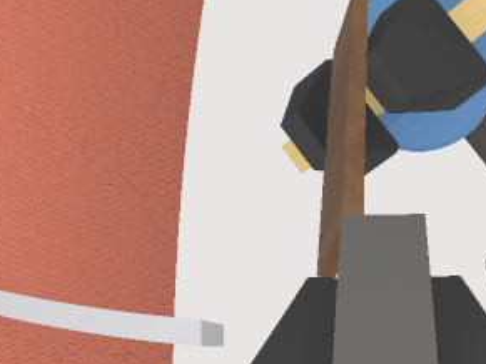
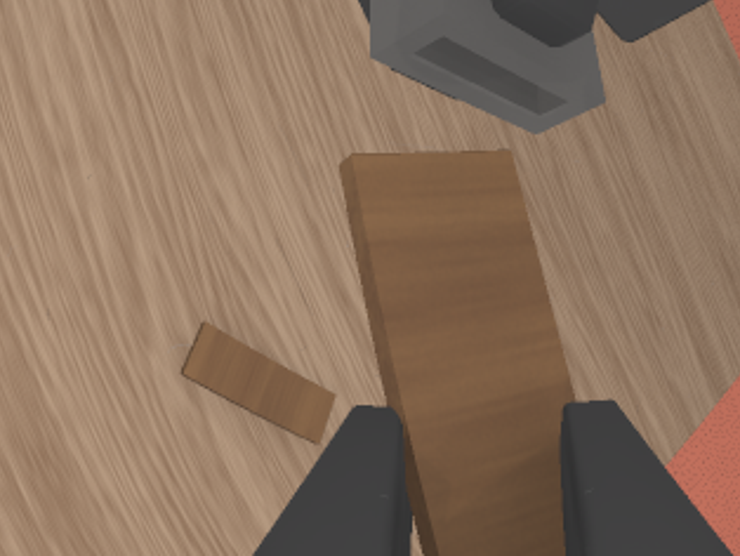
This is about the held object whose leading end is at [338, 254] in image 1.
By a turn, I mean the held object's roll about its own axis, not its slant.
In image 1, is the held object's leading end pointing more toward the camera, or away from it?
toward

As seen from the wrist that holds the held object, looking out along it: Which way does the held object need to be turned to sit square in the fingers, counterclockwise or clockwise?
counterclockwise
